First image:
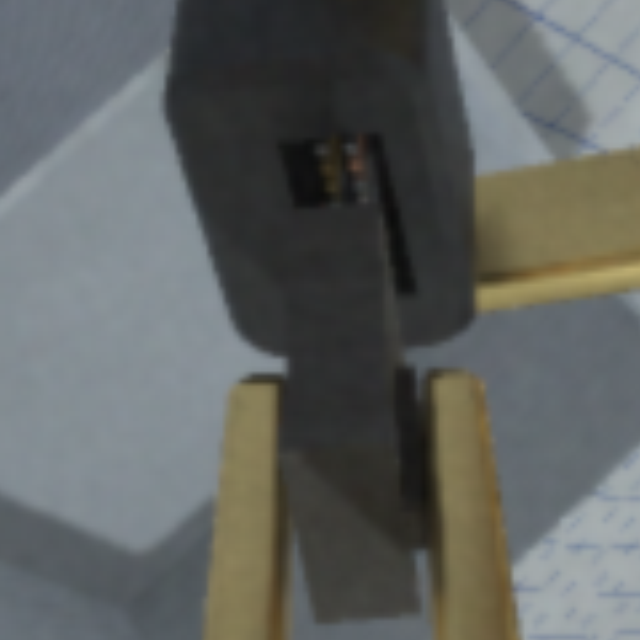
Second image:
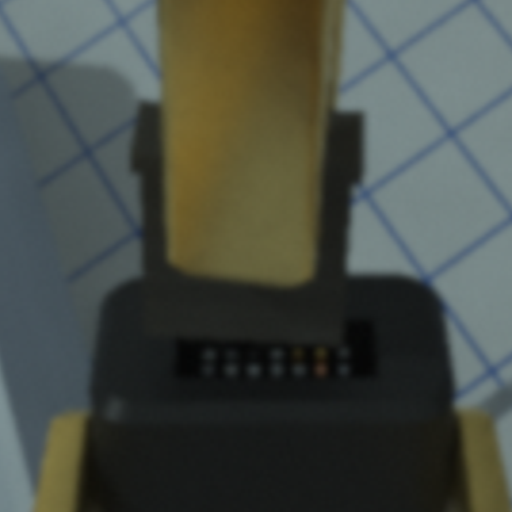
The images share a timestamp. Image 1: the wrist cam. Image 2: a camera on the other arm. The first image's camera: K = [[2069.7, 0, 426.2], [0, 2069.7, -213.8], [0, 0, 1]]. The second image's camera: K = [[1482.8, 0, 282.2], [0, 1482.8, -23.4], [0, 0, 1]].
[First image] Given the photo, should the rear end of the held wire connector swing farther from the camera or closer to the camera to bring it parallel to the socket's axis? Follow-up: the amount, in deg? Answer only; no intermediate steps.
Farther, 2.3°

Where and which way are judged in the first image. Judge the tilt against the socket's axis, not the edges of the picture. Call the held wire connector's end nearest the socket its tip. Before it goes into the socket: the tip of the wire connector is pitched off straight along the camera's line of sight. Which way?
Away from the lens

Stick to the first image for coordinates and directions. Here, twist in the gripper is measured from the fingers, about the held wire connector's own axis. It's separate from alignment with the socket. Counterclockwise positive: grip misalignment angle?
+5.6°

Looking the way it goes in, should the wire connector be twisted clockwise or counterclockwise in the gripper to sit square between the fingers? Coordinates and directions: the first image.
It should be twisted clockwise in the gripper.

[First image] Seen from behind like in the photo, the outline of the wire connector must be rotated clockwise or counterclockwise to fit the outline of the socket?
counterclockwise

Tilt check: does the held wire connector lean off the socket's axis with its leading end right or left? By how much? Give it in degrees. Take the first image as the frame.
Left, 2.9°

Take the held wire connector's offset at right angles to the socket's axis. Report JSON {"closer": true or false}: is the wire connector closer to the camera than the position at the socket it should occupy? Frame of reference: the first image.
{"closer": false}

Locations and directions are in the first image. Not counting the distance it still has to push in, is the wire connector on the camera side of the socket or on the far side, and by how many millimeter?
On the far side, 2.7 mm.
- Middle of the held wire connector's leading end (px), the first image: [347, 284]
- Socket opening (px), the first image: [350, 221]
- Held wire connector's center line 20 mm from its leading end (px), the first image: [352, 531]
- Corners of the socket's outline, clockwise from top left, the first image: [276, 142], [380, 132], [418, 295], [321, 303]
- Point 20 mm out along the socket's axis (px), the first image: [338, 466]
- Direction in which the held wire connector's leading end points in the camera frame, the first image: [-0.05, -0.59, 0.81]
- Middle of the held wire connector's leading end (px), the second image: [245, 315]
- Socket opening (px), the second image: [276, 348]
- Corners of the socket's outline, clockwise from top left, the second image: [177, 321], [374, 319], [379, 377], [173, 379]
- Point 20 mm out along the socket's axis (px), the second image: [275, 165]
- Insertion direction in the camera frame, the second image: [0.00, 0.87, 0.49]
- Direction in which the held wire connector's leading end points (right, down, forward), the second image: [-0.03, 0.84, 0.54]
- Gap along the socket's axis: 0.0034 m
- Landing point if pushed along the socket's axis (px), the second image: [245, 344]
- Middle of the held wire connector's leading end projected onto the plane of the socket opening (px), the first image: [349, 246]

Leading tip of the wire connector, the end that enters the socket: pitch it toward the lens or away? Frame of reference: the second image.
Toward the lens

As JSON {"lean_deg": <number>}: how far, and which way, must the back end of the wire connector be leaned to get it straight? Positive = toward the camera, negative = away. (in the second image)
{"lean_deg": -3.3}

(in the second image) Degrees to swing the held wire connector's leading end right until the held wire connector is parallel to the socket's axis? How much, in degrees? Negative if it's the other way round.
1.7
